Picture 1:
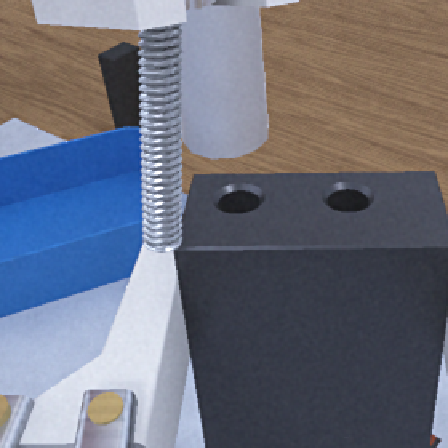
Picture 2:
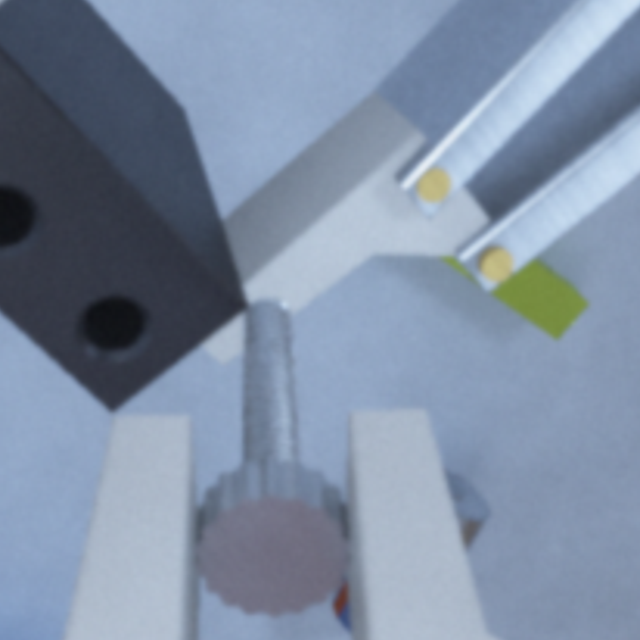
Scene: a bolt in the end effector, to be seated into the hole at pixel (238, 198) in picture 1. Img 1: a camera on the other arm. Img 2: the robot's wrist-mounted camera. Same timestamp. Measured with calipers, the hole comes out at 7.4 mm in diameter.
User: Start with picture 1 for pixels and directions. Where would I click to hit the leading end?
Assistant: [162, 243]
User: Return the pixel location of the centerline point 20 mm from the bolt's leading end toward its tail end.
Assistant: [161, 123]
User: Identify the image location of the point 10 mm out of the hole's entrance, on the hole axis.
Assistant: [234, 149]
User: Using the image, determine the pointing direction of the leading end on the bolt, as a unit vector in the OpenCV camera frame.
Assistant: [-0.09, 0.90, 0.43]
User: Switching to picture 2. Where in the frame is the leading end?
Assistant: [267, 317]
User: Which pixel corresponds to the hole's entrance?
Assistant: [114, 329]
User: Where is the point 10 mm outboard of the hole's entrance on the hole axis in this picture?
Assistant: [120, 374]
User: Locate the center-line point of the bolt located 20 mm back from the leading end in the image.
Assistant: [269, 413]
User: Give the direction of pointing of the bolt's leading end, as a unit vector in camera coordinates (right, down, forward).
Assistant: [-0.02, -0.49, 0.87]
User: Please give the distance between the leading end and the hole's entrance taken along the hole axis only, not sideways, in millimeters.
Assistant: 2.2
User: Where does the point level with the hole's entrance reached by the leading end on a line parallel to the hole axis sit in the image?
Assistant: [264, 308]
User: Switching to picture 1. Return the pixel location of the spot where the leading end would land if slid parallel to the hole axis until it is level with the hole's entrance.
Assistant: [164, 254]
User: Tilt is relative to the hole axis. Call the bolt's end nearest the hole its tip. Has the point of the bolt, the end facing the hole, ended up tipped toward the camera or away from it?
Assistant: Toward the camera
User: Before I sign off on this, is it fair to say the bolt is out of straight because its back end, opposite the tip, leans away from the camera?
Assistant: Yes
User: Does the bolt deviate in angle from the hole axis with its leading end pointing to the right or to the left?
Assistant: Left
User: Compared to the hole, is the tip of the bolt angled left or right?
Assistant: Left.
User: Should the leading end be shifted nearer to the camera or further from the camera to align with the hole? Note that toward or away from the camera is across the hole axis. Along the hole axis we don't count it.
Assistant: Further
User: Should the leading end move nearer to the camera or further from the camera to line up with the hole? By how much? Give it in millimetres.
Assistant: 12.6 mm further
